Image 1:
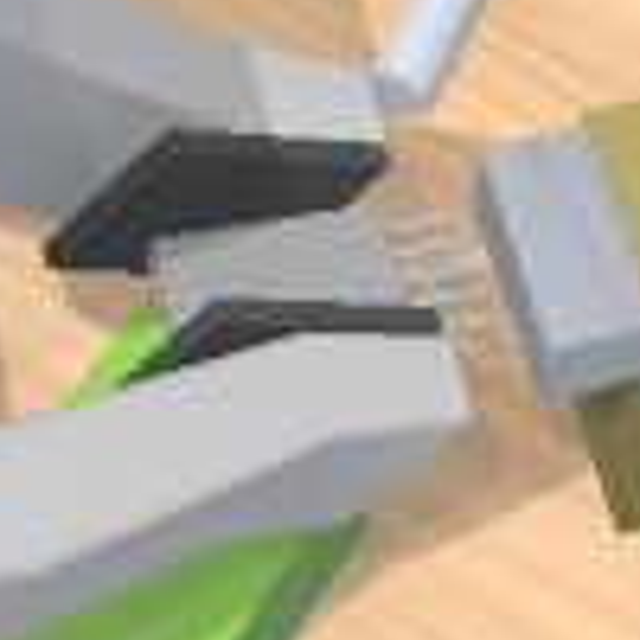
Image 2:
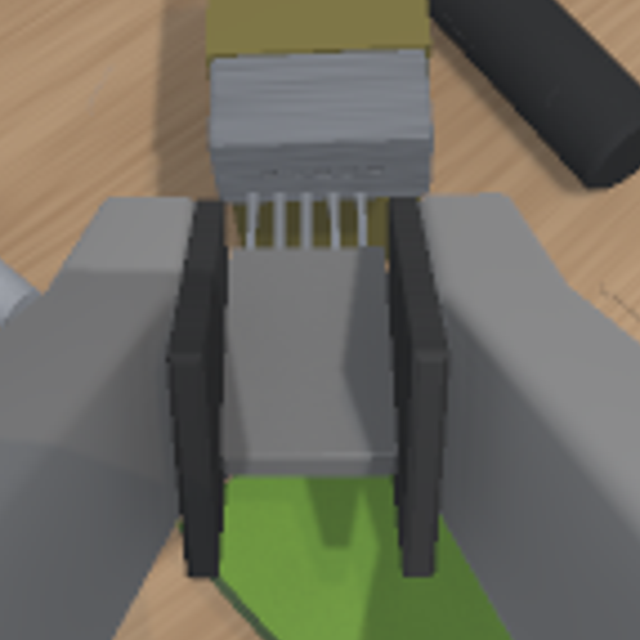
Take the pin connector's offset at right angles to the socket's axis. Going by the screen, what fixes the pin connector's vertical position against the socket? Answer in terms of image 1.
Bring it lower
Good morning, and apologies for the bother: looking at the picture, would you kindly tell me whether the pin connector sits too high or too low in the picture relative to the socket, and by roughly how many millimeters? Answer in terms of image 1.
Too high, by 1 mm
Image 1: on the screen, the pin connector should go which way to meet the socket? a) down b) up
a
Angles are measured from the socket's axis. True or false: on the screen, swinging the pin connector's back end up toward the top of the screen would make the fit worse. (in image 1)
True
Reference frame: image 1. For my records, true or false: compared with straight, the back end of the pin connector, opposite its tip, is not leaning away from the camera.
True
